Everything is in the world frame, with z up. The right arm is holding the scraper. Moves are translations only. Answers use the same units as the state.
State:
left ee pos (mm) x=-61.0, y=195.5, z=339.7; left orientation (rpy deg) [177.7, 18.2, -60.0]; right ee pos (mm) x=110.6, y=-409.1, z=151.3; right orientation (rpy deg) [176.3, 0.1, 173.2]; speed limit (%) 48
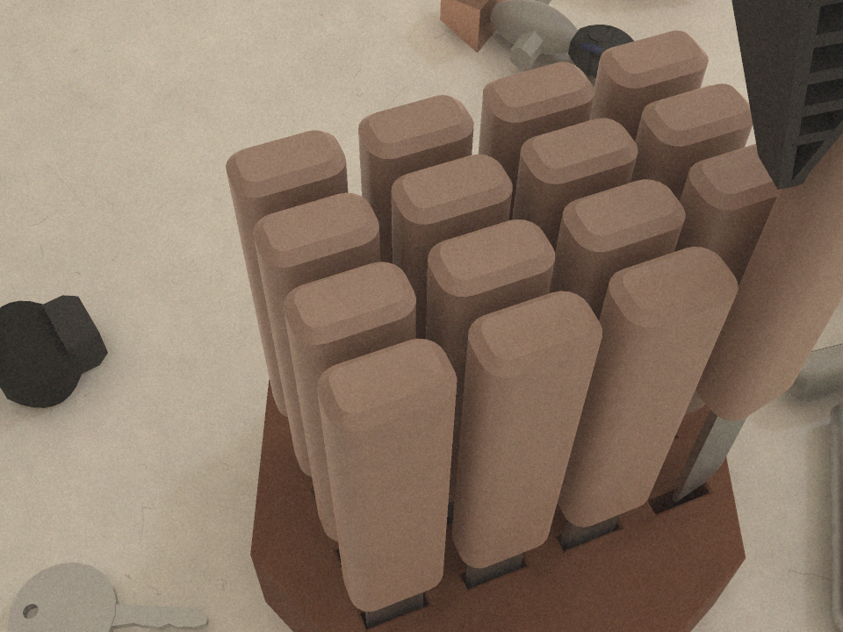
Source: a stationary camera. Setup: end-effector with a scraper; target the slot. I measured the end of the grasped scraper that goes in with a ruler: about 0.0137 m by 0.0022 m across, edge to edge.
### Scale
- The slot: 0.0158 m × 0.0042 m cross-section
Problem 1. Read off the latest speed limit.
48%

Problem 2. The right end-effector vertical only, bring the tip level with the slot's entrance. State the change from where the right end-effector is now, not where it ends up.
x=0.0, y=0.0, z=-0.1

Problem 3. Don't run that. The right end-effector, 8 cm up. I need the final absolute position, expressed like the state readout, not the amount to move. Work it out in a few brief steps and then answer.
Now at x=110.6, y=-409.1, z=151.3
Move by x=0.0, y=0.0, z=80.0
x: 110.6 + 0.0 = 110.6
y: -409.1 + 0.0 = -409.1
z: 151.3 + 80.0 = 231.3
=> x=110.6, y=-409.1, z=231.3
